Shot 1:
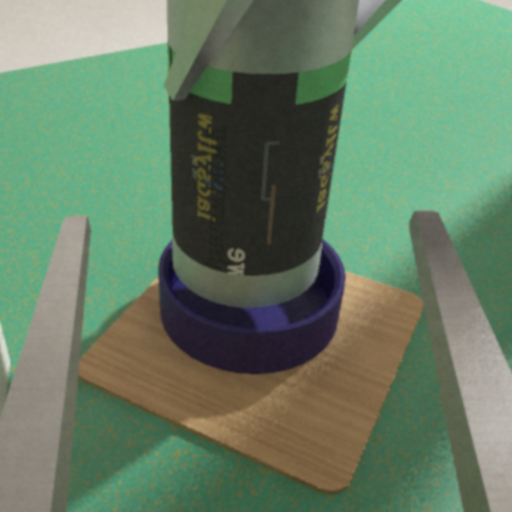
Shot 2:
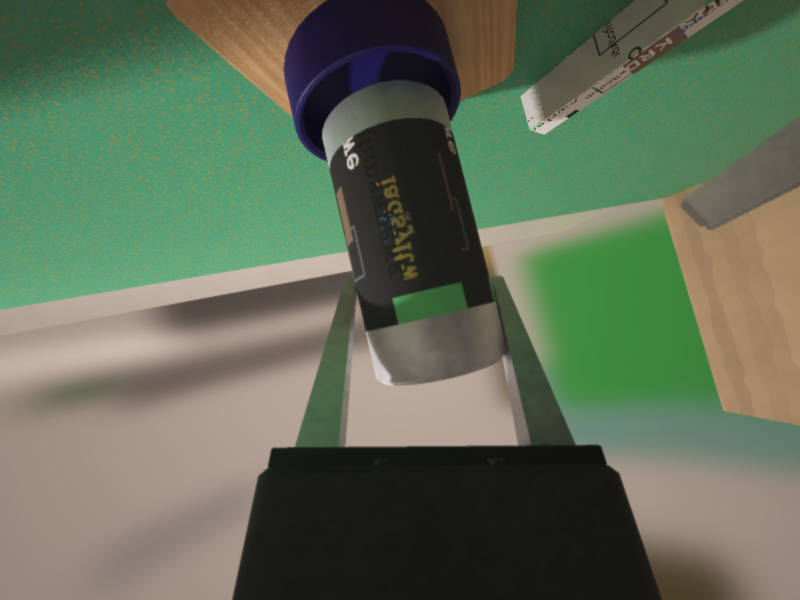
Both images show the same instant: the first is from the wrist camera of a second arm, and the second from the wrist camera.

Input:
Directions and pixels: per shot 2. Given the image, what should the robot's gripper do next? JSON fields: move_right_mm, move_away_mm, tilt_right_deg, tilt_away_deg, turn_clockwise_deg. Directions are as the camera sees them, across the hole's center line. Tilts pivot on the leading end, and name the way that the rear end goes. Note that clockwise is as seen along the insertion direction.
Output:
{"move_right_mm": -1.5, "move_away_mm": -2.2, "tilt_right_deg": 0, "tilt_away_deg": 0, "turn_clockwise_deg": 0}
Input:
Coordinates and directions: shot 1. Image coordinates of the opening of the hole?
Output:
[251, 266]
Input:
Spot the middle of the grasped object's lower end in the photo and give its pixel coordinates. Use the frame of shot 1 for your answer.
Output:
[245, 262]
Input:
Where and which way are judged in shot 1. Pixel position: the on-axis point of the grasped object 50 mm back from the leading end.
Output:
[251, 156]
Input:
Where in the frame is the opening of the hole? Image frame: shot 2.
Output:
[379, 122]
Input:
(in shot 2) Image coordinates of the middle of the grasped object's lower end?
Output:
[384, 127]
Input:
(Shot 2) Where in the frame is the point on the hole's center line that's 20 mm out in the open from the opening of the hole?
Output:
[389, 162]
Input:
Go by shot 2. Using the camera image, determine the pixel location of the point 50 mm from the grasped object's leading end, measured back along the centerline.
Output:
[408, 226]
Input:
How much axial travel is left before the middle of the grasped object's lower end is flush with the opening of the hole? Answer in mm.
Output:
2 mm
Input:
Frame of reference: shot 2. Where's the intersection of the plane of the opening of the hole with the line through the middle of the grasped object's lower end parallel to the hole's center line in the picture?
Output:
[383, 124]
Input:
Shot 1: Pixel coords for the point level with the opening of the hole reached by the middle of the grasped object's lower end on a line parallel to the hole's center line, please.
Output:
[245, 265]
